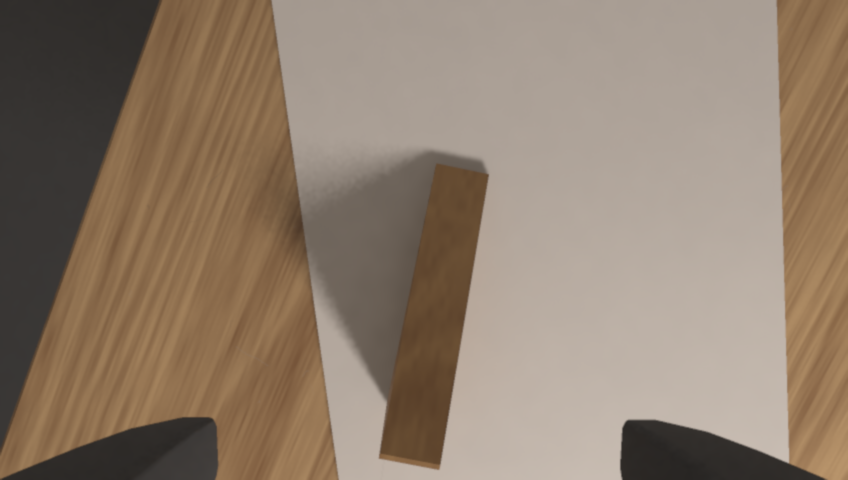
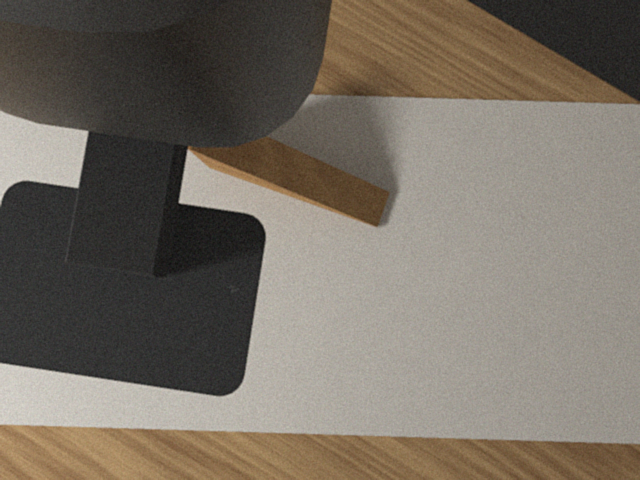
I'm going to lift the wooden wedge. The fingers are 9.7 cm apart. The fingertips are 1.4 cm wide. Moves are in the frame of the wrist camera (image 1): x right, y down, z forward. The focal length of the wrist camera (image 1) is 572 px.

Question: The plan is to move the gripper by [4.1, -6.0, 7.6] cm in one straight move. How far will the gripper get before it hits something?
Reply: All the way

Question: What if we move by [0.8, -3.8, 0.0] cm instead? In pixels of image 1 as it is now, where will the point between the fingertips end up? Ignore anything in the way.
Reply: [450, 290]

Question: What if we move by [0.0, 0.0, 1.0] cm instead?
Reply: [420, 432]

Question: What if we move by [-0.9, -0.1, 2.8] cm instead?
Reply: [389, 409]
